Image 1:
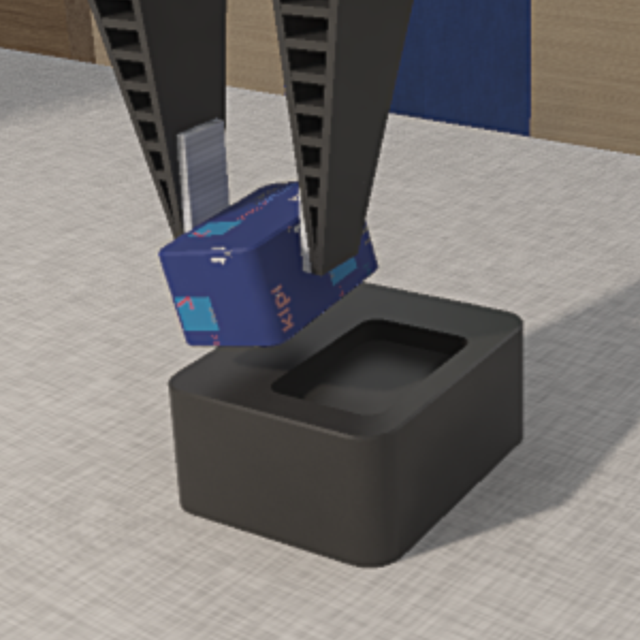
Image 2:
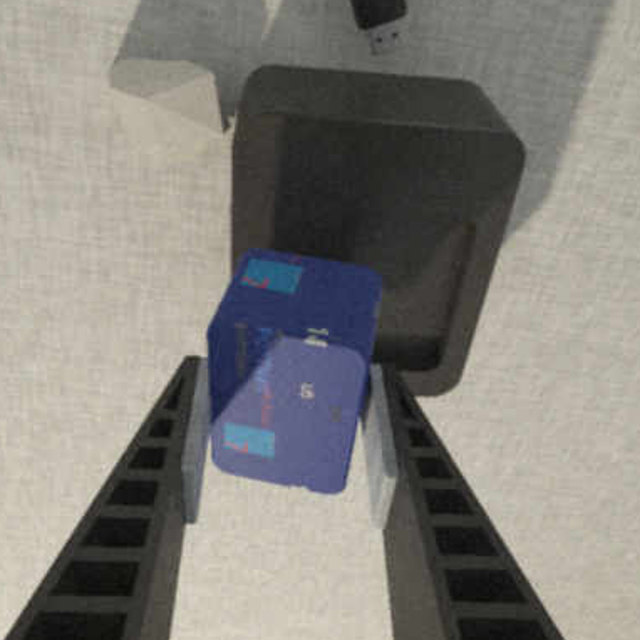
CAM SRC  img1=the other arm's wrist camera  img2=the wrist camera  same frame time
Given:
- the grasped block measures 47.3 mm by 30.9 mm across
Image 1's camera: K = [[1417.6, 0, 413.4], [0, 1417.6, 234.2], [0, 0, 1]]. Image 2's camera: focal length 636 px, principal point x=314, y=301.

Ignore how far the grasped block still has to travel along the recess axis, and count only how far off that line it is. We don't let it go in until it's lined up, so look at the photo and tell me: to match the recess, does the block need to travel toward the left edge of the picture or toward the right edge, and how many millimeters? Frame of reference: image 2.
Toward the right edge, 22.7 mm
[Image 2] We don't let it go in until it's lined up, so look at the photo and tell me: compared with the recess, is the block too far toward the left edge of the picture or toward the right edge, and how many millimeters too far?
Toward the left edge, 22.7 mm
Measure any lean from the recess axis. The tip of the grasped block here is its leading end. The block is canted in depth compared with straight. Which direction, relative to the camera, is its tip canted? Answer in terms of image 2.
Toward the camera
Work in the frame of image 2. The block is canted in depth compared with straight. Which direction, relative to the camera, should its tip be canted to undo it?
Away from the camera
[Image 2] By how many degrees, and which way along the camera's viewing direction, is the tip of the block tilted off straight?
2° toward the camera
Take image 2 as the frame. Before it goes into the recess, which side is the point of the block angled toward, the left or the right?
It's angled toward the right.
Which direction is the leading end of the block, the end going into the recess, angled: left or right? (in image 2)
right
